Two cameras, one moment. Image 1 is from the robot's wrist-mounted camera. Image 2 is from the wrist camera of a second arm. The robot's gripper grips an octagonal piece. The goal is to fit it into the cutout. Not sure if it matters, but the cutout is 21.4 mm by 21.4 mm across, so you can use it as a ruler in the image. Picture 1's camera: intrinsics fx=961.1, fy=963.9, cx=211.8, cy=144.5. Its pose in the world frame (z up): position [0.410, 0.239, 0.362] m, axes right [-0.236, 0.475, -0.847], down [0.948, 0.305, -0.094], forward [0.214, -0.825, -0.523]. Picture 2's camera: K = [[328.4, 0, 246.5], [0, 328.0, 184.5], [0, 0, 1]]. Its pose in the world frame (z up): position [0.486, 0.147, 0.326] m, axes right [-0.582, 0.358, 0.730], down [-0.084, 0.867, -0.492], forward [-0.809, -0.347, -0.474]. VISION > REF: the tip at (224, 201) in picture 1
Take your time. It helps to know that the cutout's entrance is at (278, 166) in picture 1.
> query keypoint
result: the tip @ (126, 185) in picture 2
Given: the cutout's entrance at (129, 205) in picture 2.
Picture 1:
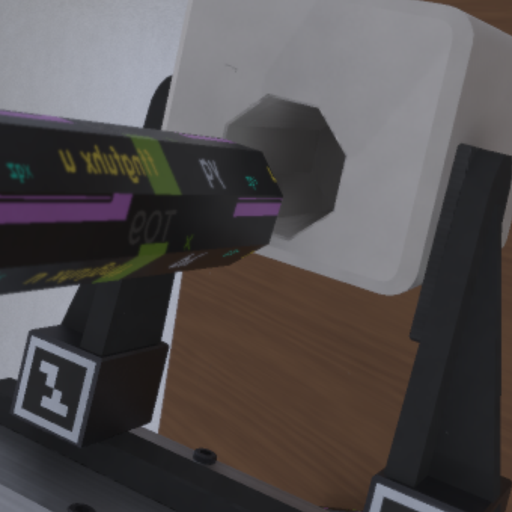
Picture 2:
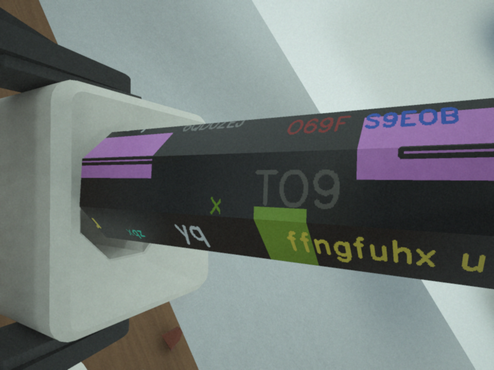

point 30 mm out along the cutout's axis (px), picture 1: (183, 170)
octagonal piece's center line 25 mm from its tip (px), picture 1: (140, 201)
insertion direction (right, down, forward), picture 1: [0.48, 0.01, 0.88]
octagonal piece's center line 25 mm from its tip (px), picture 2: (244, 188)
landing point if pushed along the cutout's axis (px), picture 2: (101, 185)
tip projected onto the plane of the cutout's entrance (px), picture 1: (245, 199)
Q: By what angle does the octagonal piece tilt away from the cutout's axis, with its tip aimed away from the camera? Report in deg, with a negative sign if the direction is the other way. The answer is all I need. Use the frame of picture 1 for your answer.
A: 1
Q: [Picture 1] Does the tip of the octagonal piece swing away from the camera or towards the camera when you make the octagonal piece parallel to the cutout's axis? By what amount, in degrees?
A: 1 deg towards
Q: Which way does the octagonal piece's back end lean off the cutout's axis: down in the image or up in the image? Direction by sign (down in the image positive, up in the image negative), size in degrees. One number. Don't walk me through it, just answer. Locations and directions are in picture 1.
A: -3
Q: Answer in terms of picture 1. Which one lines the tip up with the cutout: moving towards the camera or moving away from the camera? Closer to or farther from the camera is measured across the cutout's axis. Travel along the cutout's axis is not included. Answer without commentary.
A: towards
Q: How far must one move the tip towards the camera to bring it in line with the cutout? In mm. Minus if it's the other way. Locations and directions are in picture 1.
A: 6
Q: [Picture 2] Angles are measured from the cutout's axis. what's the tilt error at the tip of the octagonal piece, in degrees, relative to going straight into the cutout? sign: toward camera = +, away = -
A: +3°
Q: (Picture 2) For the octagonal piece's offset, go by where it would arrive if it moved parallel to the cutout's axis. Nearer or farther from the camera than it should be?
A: nearer
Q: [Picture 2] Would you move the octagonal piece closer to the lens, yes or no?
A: No
